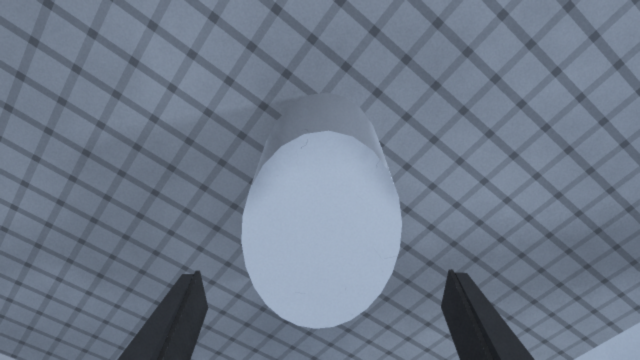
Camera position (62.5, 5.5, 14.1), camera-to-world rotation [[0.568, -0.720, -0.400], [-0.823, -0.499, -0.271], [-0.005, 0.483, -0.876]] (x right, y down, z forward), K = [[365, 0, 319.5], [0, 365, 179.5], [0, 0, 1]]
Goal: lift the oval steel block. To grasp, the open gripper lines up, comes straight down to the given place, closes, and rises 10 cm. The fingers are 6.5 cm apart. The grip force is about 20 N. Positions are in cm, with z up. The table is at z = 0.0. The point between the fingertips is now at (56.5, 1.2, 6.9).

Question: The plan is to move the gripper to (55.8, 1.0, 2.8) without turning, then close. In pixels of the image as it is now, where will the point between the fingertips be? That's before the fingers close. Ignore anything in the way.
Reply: (318, 223)

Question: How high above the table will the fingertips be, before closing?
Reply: 2.8 cm

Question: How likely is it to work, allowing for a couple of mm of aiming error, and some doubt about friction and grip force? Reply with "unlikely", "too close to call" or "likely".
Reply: likely
